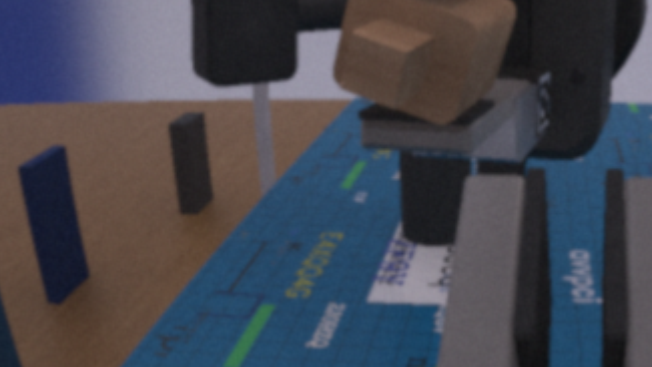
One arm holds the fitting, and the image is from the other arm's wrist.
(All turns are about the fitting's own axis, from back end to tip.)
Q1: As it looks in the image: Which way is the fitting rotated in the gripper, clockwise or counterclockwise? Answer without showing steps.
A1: clockwise
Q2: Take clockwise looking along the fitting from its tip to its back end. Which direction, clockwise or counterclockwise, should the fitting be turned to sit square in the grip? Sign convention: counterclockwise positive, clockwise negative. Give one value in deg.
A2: 17
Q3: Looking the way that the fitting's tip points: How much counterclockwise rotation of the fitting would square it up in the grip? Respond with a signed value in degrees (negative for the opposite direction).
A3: -17
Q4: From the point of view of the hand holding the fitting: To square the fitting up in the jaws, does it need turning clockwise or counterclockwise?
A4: clockwise
